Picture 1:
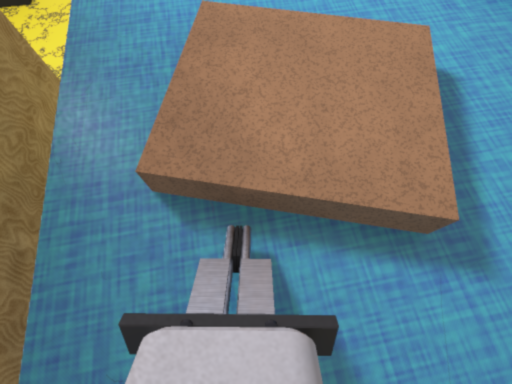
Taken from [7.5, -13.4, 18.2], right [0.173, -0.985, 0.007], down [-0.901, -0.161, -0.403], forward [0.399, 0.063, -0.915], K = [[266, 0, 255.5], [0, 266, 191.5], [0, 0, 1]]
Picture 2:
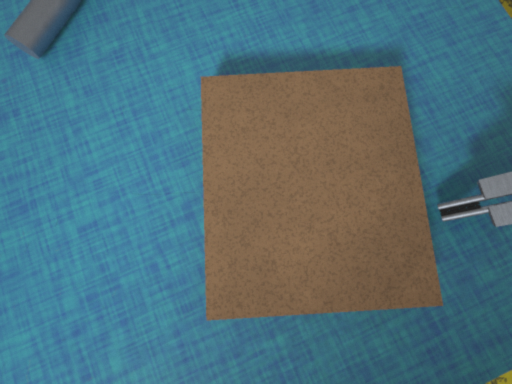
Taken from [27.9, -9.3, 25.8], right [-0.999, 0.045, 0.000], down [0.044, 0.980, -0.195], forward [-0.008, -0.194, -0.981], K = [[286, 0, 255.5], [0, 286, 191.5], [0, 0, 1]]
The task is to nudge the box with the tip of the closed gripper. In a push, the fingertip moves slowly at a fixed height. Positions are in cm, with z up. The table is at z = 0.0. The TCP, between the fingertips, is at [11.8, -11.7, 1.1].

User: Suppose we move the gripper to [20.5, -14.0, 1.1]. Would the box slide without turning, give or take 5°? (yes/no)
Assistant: yes
